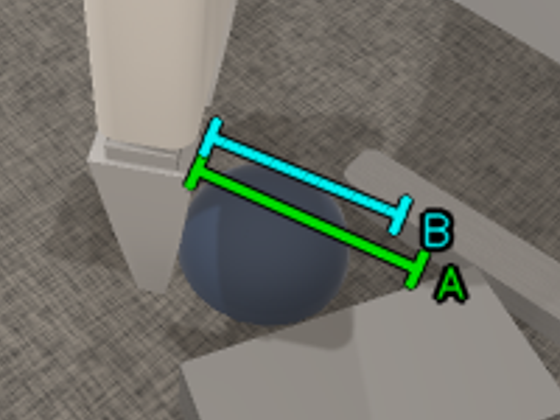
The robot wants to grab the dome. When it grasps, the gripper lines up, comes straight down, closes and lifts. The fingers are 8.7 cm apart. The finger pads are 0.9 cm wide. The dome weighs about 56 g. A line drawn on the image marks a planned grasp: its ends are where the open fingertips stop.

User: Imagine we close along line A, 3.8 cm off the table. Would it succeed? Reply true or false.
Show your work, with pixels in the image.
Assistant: Open fingertips: (196, 169) and (417, 269)
Way in: clear.
Between the pads: nothing. They close 0.3 cm short of it.
Answer: false
